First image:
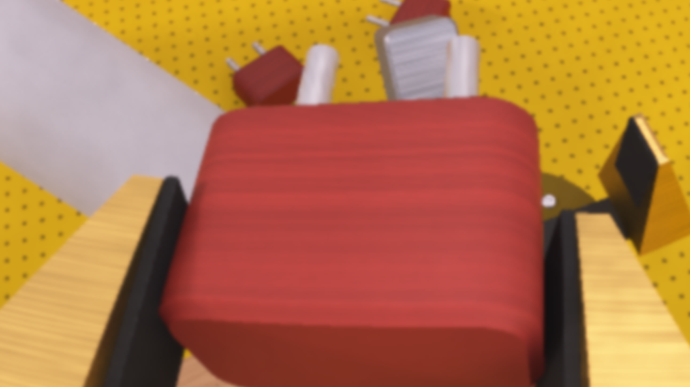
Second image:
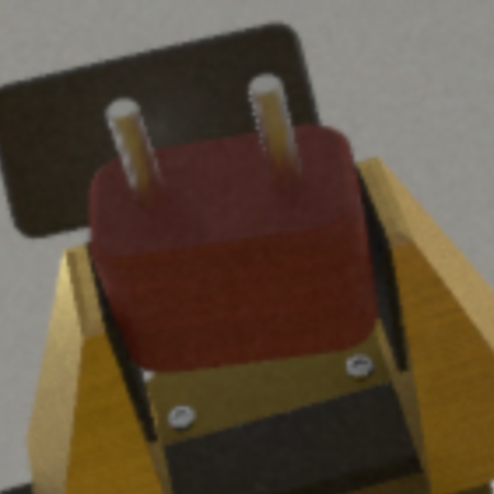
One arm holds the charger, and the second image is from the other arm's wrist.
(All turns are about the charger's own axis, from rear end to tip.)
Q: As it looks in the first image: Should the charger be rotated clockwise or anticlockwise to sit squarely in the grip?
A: clockwise
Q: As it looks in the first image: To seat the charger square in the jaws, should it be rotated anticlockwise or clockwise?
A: clockwise
